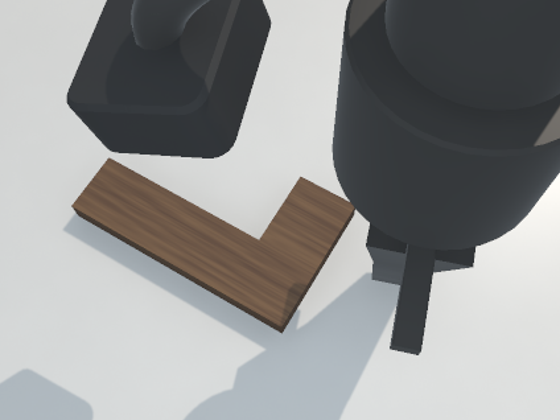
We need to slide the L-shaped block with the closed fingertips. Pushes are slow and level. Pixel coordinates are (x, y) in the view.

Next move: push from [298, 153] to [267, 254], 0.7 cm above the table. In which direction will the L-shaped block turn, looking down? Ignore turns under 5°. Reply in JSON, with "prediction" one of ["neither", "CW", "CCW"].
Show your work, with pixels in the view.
In the view, it goes mostly down.
The center of mass is at [221, 238].
The push's line passes right of the center of mass.
Pushing down, right of the center of mass, turns it clockwise.
Answer: {"prediction": "CW"}
